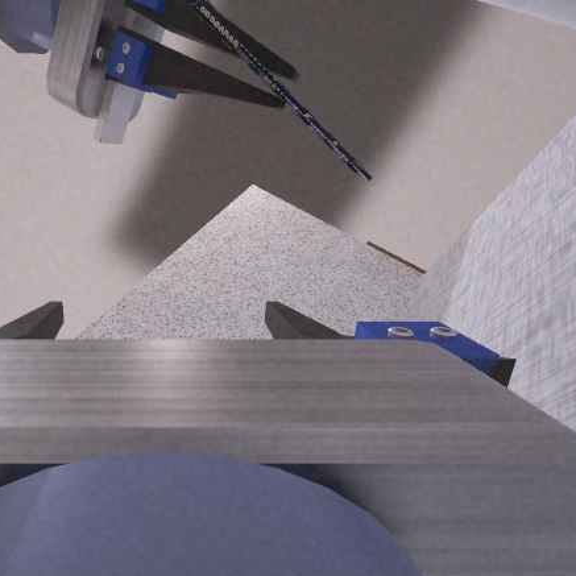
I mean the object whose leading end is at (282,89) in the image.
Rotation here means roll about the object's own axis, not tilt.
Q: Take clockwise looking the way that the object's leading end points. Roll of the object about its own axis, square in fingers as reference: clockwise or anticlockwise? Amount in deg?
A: Anticlockwise, 17°
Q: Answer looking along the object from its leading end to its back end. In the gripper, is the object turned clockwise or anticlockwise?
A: Clockwise
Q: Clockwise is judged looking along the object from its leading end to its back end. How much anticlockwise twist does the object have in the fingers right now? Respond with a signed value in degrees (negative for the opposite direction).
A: -17
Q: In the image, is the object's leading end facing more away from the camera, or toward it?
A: Toward
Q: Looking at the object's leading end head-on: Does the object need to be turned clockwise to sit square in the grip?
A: No
